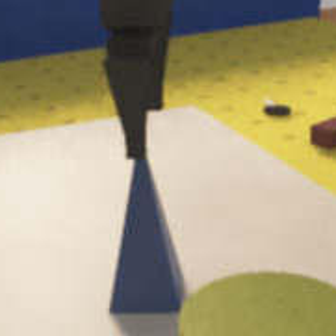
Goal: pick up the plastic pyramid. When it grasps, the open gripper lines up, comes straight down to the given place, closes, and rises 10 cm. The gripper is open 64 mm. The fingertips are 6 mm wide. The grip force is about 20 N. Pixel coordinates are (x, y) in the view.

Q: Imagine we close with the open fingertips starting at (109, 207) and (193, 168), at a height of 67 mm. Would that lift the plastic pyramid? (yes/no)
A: no
